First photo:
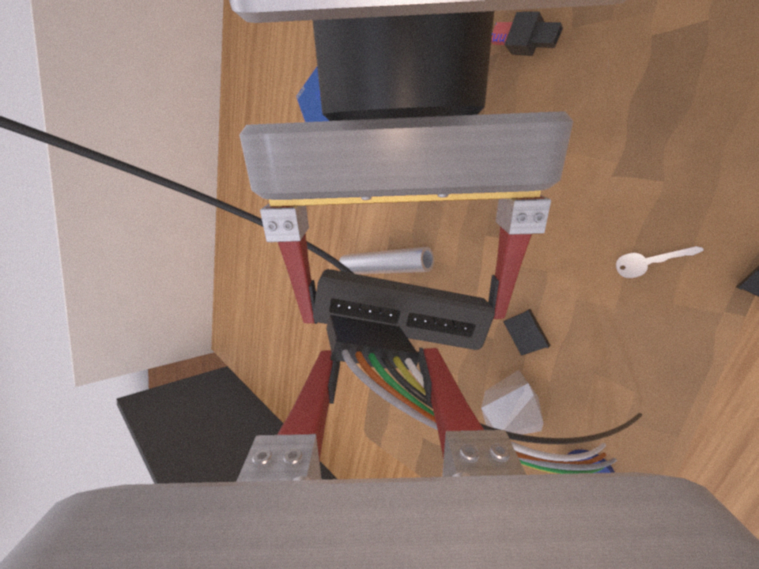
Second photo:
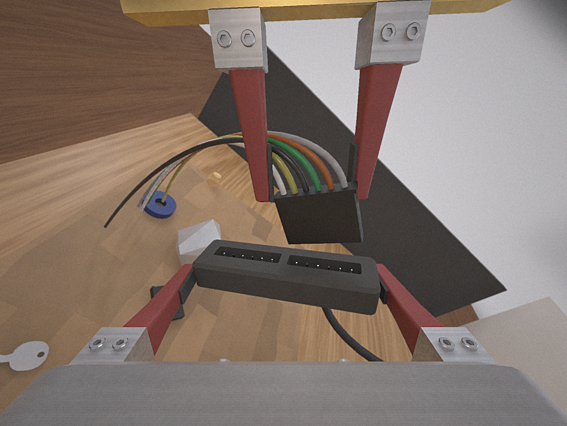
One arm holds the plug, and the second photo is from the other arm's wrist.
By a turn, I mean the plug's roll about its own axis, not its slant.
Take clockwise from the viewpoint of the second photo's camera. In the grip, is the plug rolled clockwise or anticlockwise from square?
clockwise
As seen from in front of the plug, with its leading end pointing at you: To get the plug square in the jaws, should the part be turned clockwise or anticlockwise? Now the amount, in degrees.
18.4° clockwise
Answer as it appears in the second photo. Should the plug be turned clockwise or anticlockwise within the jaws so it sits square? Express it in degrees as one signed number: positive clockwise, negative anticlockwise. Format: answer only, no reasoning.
-18.4
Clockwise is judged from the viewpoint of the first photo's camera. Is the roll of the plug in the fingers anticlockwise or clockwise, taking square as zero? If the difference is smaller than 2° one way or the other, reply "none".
clockwise
